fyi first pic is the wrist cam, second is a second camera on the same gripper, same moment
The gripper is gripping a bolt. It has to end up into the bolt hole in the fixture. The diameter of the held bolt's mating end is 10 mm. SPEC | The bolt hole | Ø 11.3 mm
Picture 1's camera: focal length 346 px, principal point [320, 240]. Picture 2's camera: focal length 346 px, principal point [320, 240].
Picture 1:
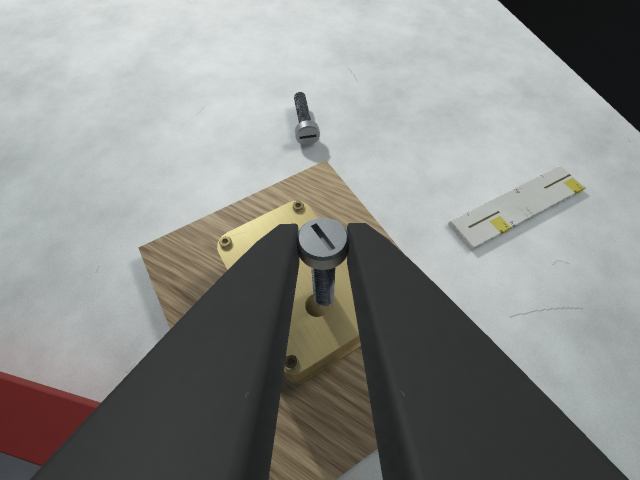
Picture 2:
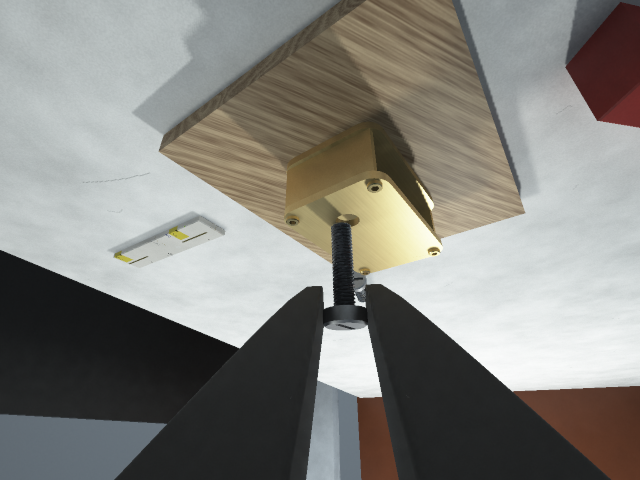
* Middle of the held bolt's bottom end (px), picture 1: [323, 296]
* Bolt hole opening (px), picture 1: [317, 305]
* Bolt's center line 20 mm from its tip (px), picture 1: [323, 275]
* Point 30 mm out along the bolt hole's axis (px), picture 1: [315, 278]
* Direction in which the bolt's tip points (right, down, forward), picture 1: [0.02, 0.58, 0.81]
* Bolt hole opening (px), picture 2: [347, 220]
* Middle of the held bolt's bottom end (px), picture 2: [341, 226]
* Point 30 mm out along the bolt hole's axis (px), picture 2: [350, 279]
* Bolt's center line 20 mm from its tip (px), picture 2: [342, 265]
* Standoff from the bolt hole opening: 1 mm
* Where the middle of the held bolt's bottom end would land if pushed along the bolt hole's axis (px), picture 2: [341, 225]
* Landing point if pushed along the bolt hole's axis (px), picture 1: [323, 297]

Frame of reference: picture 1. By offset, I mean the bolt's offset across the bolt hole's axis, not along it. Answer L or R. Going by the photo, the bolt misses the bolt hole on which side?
R

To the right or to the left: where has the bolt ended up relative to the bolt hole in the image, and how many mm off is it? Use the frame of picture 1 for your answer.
To the right, 3 mm

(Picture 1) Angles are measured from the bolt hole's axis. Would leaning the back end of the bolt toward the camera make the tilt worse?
No

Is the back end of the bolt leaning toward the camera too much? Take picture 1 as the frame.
No

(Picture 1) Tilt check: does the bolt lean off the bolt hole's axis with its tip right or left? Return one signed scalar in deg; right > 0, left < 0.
0

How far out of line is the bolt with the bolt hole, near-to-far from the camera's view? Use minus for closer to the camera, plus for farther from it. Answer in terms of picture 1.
+4 mm

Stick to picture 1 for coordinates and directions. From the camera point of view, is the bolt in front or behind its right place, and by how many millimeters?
Behind, 4 mm

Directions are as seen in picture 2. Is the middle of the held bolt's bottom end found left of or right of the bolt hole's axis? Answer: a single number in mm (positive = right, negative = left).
-3

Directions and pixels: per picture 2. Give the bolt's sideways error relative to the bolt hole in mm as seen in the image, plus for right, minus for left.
-3 mm

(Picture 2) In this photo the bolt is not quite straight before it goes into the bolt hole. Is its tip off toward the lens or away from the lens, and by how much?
Toward the lens, 5°

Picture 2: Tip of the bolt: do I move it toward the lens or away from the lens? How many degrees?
Away from the lens, 5°
